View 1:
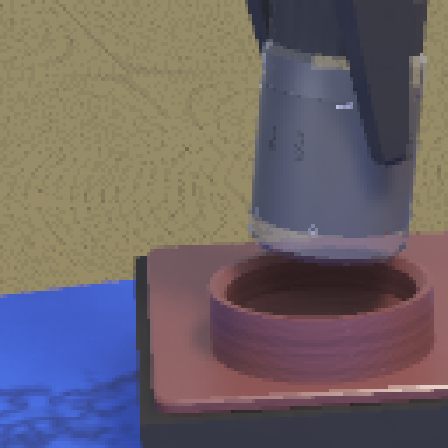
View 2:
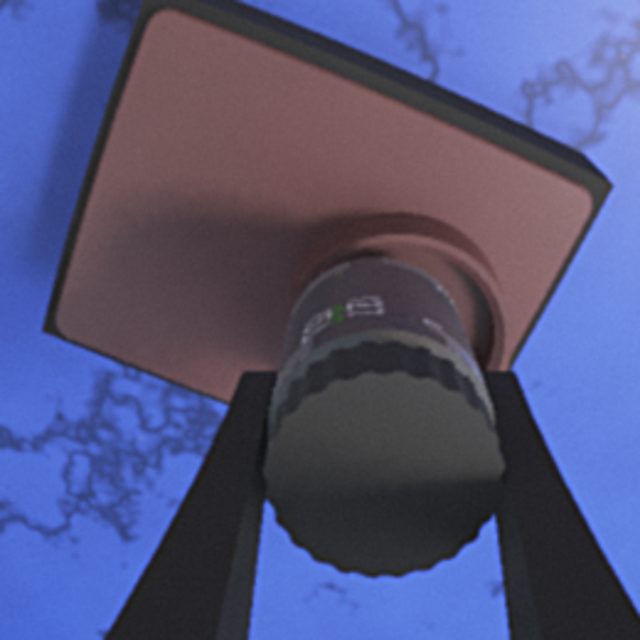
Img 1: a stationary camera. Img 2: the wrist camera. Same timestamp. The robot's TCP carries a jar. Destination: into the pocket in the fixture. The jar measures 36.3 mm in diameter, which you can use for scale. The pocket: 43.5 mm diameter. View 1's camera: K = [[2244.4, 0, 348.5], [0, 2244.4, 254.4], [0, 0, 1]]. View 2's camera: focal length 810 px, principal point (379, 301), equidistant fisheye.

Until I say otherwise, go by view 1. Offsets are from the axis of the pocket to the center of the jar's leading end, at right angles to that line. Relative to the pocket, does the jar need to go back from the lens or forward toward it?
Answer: Forward toward the lens, 6.6 mm.
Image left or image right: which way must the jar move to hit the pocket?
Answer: Image left
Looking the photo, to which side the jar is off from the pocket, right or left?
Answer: Right
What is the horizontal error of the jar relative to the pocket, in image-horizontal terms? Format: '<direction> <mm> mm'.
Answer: right 1.6 mm
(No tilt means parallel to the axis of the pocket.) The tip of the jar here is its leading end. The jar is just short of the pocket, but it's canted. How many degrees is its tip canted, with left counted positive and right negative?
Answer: +7°
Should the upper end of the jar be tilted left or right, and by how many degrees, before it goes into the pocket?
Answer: Left, 7 degrees
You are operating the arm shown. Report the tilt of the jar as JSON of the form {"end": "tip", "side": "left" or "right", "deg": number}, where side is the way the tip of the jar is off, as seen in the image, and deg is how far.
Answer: {"end": "tip", "side": "left", "deg": 7}
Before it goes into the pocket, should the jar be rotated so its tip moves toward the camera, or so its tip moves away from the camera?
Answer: It should be rotated so its tip moves away from the camera.
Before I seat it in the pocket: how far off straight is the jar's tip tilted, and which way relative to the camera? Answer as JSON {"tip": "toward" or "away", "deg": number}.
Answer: {"tip": "toward", "deg": 3}
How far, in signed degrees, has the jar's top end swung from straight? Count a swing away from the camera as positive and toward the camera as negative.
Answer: +3°
